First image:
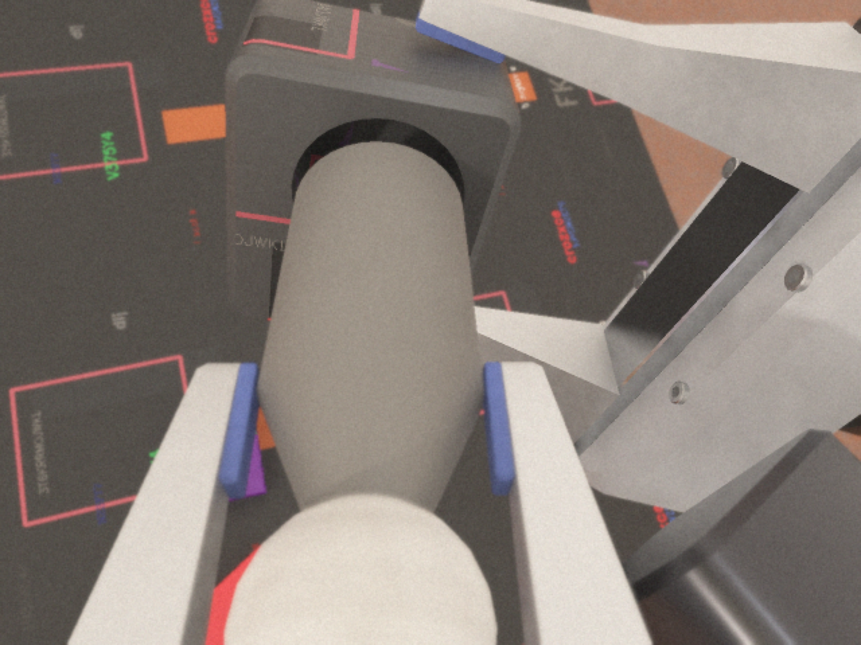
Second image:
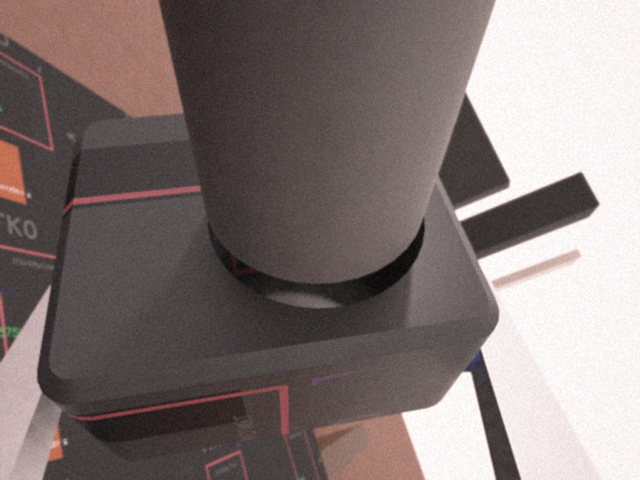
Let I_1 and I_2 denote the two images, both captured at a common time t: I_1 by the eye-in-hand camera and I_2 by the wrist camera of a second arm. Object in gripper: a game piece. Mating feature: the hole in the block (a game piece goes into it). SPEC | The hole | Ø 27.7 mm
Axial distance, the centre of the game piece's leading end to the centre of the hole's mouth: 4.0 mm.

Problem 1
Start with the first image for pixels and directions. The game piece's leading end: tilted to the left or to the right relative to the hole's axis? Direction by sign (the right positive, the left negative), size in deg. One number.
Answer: 0
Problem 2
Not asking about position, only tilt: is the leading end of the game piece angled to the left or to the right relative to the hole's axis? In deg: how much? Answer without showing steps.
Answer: 0°
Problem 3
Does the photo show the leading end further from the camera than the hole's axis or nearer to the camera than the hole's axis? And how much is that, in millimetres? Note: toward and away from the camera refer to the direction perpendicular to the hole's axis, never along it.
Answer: 0.5 mm further
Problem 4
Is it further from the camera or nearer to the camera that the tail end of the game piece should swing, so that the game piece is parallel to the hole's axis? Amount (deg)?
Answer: 0°
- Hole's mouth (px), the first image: (378, 198)
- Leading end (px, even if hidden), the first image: (379, 215)
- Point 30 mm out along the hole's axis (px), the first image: (373, 332)
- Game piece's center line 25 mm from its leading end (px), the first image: (374, 330)
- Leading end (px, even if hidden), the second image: (314, 193)
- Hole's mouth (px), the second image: (316, 212)
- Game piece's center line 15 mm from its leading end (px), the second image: (320, 87)
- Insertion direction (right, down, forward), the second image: [-0.04, 0.60, 0.80]
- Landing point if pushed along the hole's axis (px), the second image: (313, 214)
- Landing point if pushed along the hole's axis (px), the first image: (379, 200)
